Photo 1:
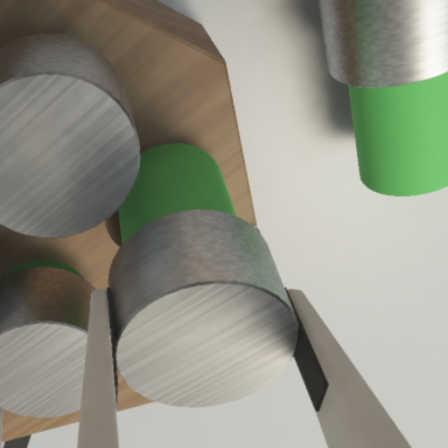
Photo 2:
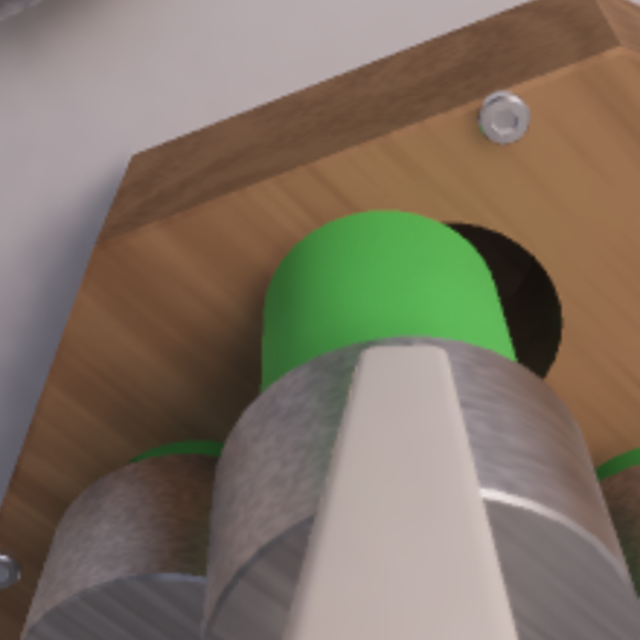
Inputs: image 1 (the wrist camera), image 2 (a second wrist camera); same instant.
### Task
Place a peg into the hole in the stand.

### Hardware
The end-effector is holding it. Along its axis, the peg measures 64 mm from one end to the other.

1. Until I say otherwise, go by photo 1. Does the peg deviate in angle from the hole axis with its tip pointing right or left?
Right

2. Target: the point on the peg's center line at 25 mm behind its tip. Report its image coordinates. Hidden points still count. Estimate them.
[181, 243]

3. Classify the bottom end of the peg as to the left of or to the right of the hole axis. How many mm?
5.5 mm right

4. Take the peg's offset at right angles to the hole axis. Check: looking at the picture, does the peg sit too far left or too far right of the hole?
Too far right

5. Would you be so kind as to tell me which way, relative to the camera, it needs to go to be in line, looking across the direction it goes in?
Away from the camera

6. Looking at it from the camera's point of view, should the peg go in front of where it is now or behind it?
behind

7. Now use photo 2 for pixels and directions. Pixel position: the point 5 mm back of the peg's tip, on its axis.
[383, 336]

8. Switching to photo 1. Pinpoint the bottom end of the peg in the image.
[169, 191]

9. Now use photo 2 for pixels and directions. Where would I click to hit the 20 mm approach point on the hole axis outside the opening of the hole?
[452, 411]

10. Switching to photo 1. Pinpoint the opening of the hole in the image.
[156, 214]

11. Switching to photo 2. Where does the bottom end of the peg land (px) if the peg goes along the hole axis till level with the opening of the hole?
[381, 313]

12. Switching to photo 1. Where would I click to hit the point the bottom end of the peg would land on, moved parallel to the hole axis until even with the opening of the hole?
[169, 189]

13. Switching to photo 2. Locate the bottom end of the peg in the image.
[381, 317]

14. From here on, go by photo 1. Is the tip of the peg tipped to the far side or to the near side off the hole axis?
Near side

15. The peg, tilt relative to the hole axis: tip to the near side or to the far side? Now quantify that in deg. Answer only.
2° to the near side

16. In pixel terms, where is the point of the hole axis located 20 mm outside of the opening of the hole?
[166, 252]

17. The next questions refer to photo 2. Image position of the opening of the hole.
[444, 330]
